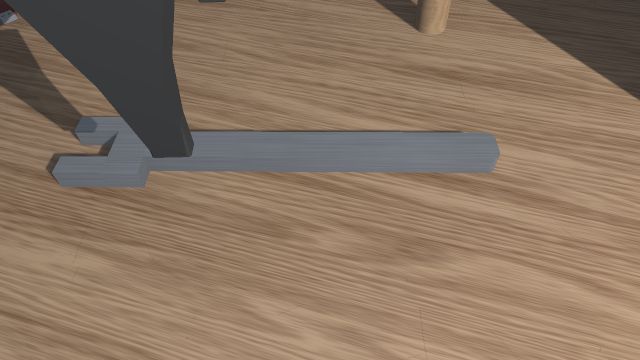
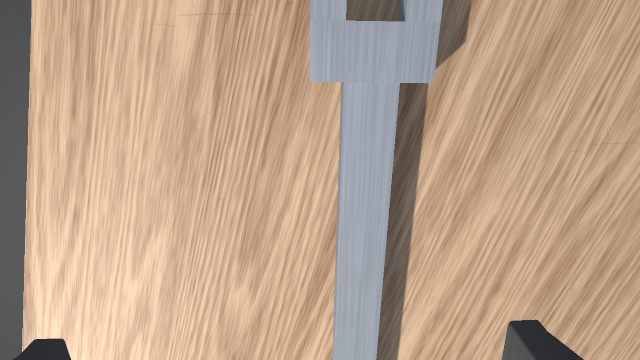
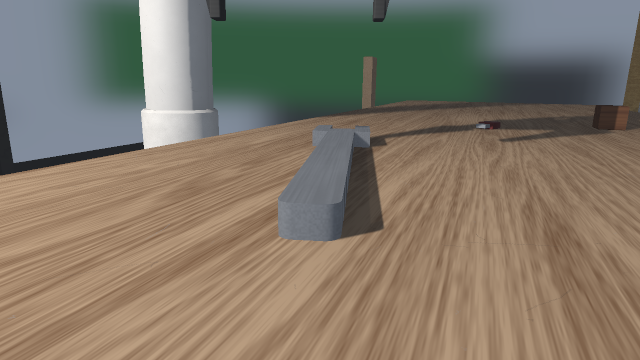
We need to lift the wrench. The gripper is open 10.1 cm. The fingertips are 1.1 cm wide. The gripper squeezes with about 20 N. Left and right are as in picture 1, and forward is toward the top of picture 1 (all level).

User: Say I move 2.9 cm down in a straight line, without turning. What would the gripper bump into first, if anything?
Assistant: Nothing
